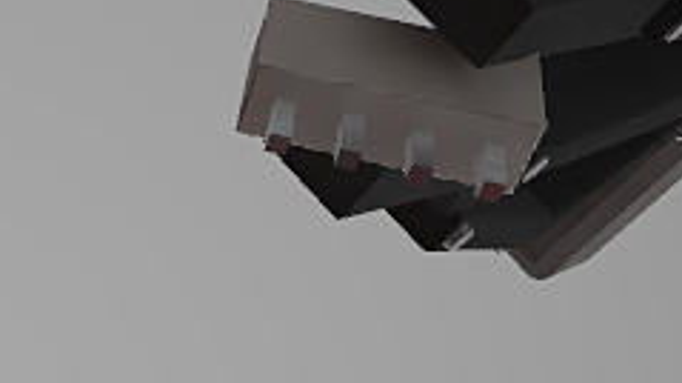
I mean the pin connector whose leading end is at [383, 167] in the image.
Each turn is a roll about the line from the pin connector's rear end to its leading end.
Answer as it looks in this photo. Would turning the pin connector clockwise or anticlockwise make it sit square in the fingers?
clockwise
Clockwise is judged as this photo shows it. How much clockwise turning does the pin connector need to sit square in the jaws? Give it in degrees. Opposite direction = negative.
20.1
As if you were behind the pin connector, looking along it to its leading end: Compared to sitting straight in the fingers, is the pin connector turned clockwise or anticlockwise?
clockwise
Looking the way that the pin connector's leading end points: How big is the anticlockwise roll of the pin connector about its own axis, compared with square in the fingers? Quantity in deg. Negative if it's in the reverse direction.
-20.1
